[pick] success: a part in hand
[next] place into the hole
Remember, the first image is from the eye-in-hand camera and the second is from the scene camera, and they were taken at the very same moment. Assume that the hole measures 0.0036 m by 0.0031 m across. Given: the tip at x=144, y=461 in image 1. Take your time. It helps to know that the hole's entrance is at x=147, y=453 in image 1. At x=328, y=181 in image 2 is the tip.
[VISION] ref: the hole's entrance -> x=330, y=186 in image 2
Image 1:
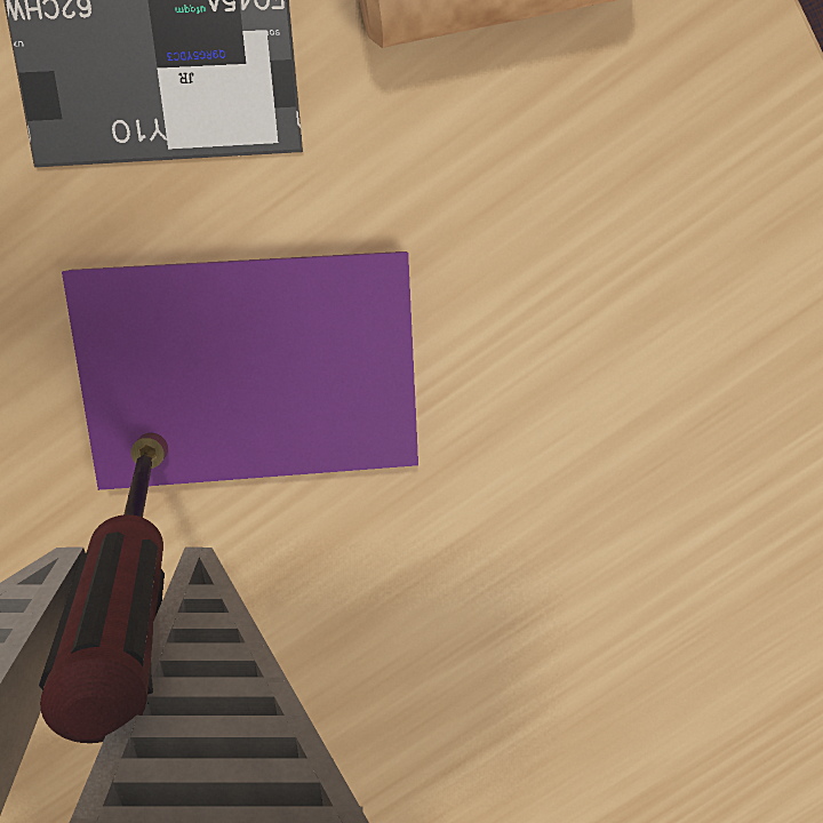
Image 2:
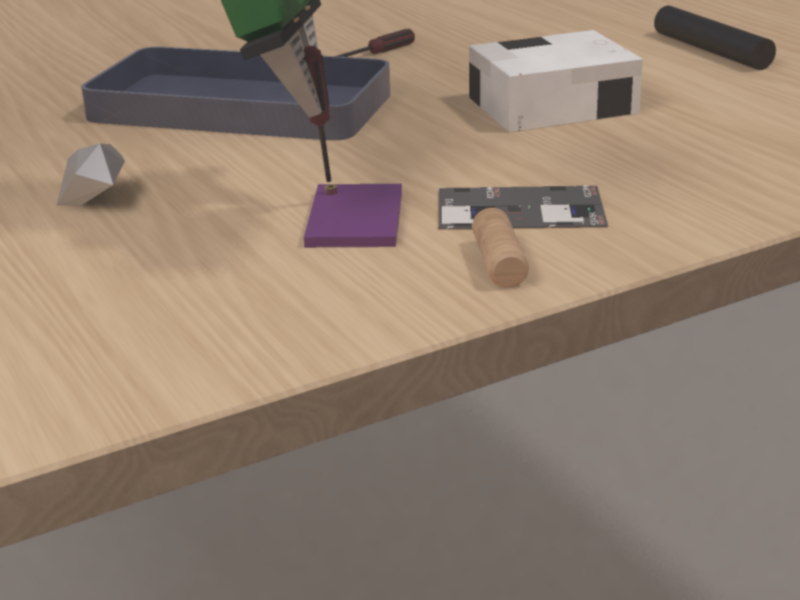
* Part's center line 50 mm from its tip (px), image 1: x=119, y=583
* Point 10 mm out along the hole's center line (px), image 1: x=134, y=469
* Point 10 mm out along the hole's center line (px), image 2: x=329, y=169
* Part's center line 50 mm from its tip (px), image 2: x=317, y=99
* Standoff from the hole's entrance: 2.9 mm
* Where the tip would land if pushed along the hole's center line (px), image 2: x=329, y=186
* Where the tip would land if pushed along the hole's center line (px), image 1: x=148, y=457
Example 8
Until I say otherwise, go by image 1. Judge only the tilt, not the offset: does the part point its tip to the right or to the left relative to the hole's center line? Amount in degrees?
Left, 9°
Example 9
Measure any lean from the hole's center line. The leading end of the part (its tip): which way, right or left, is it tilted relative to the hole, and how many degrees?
Left, 9°
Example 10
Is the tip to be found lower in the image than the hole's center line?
Yes
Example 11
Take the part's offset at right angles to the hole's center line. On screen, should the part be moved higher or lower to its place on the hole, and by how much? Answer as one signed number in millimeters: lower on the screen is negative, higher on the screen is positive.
+0.8 mm
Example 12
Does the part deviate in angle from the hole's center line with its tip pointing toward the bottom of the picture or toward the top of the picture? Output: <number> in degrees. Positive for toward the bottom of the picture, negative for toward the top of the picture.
-3
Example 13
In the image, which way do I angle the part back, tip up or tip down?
Tip down
